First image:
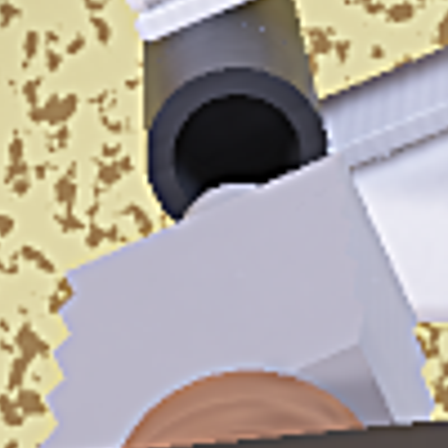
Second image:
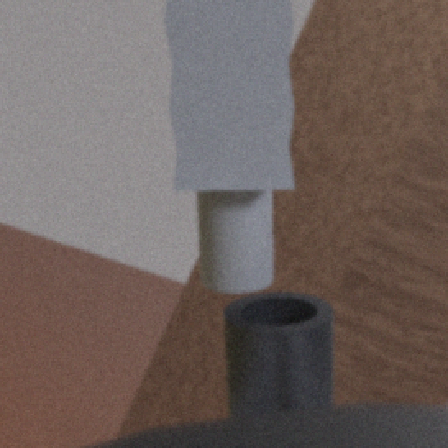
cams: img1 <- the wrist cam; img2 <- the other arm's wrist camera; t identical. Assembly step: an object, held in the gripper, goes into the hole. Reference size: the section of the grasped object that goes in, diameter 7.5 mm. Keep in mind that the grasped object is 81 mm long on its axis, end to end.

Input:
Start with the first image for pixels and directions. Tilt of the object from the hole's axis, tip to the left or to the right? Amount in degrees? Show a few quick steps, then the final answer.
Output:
Tip at (240,240)
30 mm back along its center line: (246,400)
If it were straight, that would be at (259,399)
The difference has a component of 13.5 px to the left
At about 19.25 px/mm, that's 13.5 / 19.25 = 0.7 mm
Its back end leans asin(0.7 / 30) = 1° that way, so its tip points to the right
Final answer: 1° right
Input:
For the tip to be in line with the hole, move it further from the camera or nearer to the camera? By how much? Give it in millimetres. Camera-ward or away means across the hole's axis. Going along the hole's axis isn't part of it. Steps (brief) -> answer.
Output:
The first image: tip at (240,240), hole at (237,157)
The second image: tip at (237,282), hole at (278,311)
Let g be the gap along the axis, d the offset away from the first image's camera, and s the offset to the right in the first image
s ≈ -0.5 mm
In the first image it looks 5.0 mm out along the axis: 0.25 g + 0.97 d = 5.0
In the second image it looks 3.0 mm out along the axis: 0.93 g + 0.1 d - 0.35 s = 3.0
Solving: g = 2.6 mm, d = 4.5 mm
Final answer: 4.5 mm nearer
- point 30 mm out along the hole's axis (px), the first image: (256,301)
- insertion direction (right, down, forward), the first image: [-0.09, -0.34, 0.94]
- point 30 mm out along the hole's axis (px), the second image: (272,4)
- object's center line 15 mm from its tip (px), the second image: (232,135)
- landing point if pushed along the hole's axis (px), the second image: (237,306)
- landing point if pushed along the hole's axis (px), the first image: (239,229)
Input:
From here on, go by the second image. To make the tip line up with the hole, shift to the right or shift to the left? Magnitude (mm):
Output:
4.2 mm right
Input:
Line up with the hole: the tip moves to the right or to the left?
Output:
right
